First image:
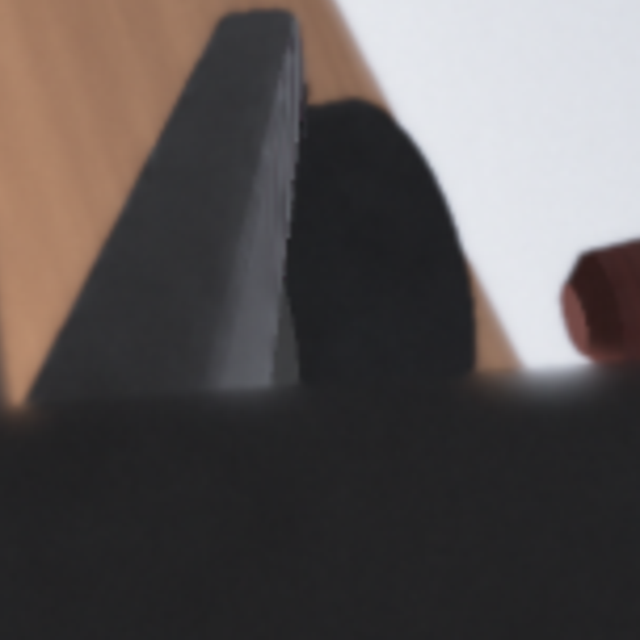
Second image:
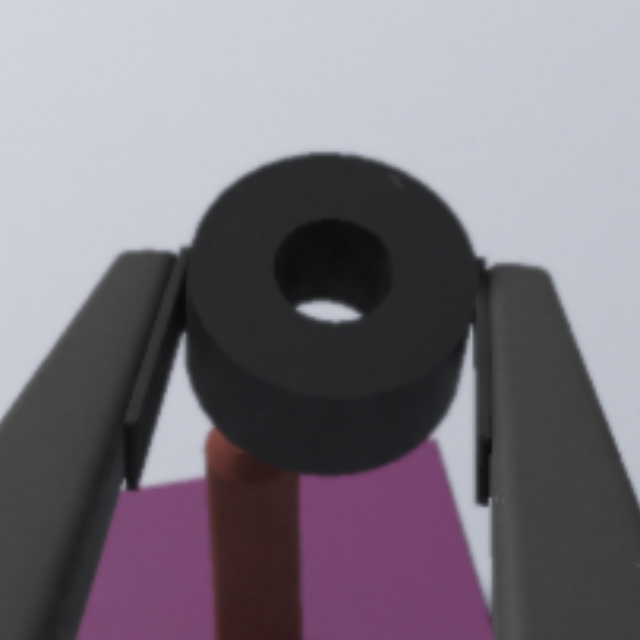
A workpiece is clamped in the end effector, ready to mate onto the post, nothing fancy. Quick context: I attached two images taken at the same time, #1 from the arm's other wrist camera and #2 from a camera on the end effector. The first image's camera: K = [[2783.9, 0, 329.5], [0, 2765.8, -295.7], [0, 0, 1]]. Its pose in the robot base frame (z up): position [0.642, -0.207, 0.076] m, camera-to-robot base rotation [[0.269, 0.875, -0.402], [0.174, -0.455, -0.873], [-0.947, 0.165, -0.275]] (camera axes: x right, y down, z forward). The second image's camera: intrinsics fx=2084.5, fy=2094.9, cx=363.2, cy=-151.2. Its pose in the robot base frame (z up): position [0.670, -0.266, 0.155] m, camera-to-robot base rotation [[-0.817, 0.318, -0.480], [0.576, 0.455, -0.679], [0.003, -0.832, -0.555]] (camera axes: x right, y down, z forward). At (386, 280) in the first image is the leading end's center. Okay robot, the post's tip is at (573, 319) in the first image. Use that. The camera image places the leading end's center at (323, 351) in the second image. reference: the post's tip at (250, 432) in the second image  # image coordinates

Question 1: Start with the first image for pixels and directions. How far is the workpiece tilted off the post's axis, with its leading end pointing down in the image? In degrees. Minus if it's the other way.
0.3
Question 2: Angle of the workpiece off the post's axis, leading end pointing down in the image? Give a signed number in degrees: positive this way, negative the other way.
0.3
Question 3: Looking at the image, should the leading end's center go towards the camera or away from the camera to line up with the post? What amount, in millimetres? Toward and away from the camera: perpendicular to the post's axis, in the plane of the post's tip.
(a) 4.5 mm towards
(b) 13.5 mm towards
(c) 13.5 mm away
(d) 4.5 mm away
d
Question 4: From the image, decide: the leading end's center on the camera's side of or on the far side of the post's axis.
Camera's side
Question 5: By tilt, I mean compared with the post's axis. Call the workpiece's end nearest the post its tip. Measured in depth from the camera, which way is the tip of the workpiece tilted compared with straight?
Away from the camera
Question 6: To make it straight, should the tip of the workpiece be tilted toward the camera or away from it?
The tip should be tilted 10.9° toward the camera.
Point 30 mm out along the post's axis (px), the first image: (80, 439)
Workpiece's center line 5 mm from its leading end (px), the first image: (308, 298)
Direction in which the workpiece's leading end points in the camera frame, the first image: [0.89, -0.11, 0.45]
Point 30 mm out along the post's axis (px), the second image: (239, 151)
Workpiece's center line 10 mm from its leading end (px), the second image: (333, 275)
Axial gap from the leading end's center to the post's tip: 11.8 mm
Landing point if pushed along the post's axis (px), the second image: (324, 455)
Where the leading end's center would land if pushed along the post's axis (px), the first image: (577, 236)
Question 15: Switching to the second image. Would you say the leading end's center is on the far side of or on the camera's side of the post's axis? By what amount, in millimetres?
2.6 mm to the camera's side
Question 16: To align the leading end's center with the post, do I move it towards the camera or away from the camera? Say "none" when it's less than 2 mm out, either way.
Away
